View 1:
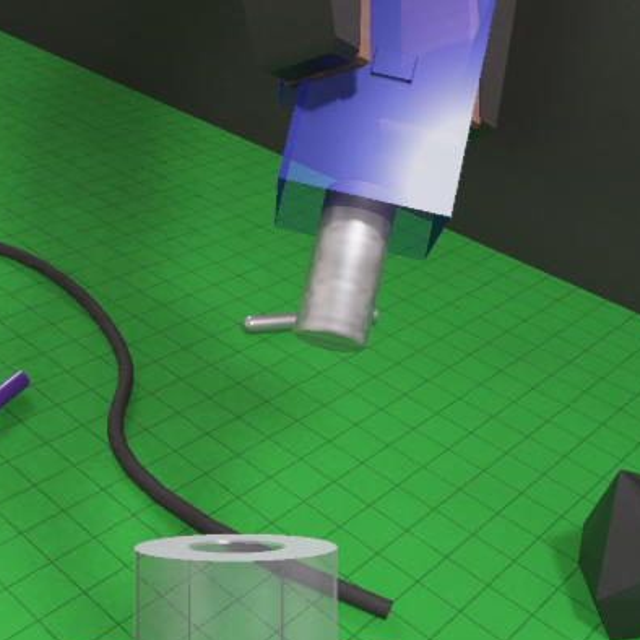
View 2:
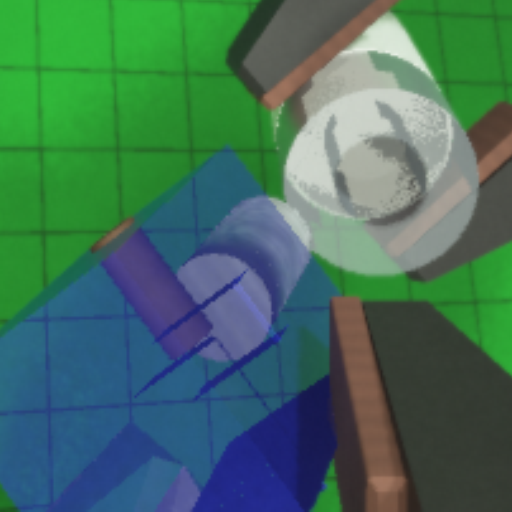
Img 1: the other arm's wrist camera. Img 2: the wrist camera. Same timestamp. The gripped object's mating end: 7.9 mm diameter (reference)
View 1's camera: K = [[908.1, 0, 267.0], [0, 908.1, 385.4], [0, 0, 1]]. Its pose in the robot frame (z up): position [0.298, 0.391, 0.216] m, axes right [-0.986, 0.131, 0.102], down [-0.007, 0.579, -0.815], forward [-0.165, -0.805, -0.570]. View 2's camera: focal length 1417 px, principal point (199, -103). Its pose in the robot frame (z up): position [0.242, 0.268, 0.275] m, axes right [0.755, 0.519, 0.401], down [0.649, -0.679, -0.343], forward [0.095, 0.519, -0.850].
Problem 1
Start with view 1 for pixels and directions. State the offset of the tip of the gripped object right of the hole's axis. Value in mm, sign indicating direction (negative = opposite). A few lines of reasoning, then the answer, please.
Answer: Tip at (329, 341), hole at (236, 546)
Gap along the axis ≈ 20.2 mm
Pushed straight in, it lands at (329, 535)
Its miss has a component of 93.2 px right
Scale that way ≈ 10.05 px/mm
Offset = 93.2 / 10.05 = 9.3 mm
Answer: 9.3

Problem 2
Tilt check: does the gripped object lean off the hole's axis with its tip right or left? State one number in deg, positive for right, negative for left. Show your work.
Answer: Tip at (329, 341)
30 mm back along its center line: (387, 85)
If it were straight, that would be at (328, 60)
The difference has a component of 62.2 px right
At about 9.22 px/mm, that's 62.2 / 9.22 = 6.7 mm
Its tail end leans asin(6.7 / 30) = 13° that way, so its tip points left
Answer: -13

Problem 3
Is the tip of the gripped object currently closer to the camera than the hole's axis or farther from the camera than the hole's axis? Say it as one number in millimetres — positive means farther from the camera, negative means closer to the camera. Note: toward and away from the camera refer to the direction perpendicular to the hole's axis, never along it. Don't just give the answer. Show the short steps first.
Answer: View 1: tip at (329, 341), hole at (236, 546)
View 2: tip at (265, 241), hole at (381, 182)
Let g be the gap along the axis, d the offset away from view 1's camera, and s the offset to the right in view 1
s ≈ 9.3 mm
In view 1 it looks 21.1 mm out along the axis: 0.99 g + 0.13 d - 0.01 s = 21.1
In view 2 it looks -10.8 mm across the axis (right is positive): -0.95 d - 0.31 s = -10.8
Solving: g = 20.3 mm, d = 8.3 mm
Answer: 8.3

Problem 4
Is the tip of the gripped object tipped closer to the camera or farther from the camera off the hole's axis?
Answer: Closer

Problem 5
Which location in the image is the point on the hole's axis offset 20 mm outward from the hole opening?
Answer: (236, 336)

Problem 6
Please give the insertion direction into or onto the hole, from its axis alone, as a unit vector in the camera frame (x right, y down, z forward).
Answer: [0.00, 1.00, -0.04]

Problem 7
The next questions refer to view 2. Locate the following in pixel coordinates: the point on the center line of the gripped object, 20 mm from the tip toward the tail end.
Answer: (206, 323)

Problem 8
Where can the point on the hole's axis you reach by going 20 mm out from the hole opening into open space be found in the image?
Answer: (411, 264)

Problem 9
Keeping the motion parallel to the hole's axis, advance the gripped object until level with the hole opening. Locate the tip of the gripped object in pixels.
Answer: (256, 161)
